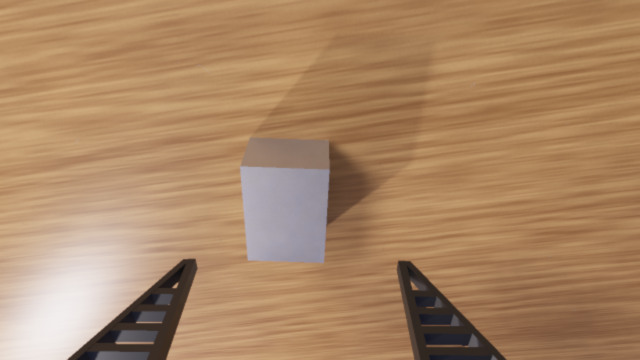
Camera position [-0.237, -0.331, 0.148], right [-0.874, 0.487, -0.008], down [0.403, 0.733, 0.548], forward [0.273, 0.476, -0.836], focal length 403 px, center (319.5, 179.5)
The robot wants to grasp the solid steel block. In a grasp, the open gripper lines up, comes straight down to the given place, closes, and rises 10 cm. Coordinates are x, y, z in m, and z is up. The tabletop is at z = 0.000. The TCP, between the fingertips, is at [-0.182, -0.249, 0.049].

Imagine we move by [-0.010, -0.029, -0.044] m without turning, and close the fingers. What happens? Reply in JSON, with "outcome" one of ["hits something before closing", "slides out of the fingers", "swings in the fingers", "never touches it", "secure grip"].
{"outcome": "never touches it"}

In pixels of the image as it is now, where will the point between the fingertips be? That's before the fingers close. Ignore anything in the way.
[286, 126]

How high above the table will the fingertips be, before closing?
0.005 m
